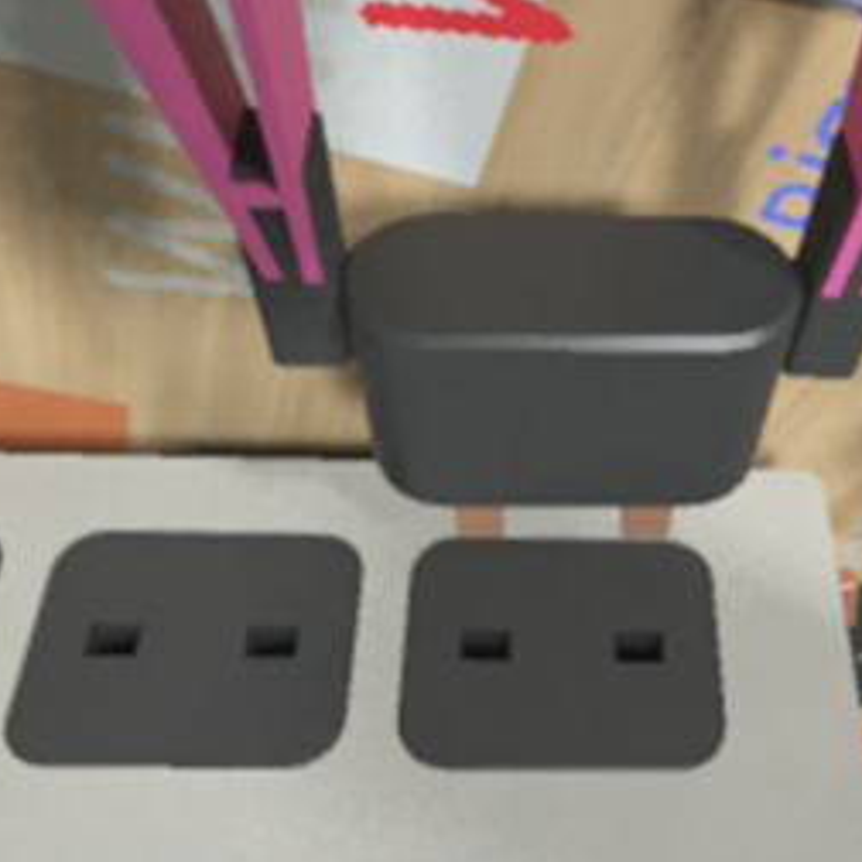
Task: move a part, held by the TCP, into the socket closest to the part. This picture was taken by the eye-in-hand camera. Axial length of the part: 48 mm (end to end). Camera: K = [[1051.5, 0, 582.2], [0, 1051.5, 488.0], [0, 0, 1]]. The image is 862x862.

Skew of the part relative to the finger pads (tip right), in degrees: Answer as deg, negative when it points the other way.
+2
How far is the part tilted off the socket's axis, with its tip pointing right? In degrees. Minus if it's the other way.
+1
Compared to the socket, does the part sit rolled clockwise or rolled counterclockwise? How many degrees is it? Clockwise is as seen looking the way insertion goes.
1° counterclockwise
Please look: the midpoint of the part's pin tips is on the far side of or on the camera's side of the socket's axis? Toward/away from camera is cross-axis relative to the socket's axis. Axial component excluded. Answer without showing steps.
far side
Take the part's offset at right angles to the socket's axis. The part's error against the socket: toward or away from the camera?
Away
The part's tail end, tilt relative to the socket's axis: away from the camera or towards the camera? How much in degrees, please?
1° away
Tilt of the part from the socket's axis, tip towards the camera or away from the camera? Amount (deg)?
1° towards
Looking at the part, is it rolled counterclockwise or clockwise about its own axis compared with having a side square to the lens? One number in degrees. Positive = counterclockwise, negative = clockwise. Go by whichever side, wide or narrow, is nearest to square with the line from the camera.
+3
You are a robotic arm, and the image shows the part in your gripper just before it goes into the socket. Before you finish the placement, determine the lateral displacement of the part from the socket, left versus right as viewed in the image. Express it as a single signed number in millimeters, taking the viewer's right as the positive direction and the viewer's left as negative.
-1.4 mm
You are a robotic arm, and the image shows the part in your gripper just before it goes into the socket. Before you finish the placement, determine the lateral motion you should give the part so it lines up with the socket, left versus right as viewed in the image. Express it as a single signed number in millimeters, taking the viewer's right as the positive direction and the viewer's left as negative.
+1.4 mm
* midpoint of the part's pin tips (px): (562, 526)
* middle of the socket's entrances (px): (562, 645)
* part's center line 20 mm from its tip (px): (566, 439)
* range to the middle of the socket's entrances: 15.3 cm
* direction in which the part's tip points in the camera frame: [-0.04, 0.55, 0.83]
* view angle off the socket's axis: 24°
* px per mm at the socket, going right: 6.9
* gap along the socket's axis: 16.6 mm
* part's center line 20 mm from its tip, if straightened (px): (569, 441)
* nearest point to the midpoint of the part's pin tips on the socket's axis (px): (567, 592)
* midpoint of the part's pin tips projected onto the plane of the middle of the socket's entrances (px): (558, 583)
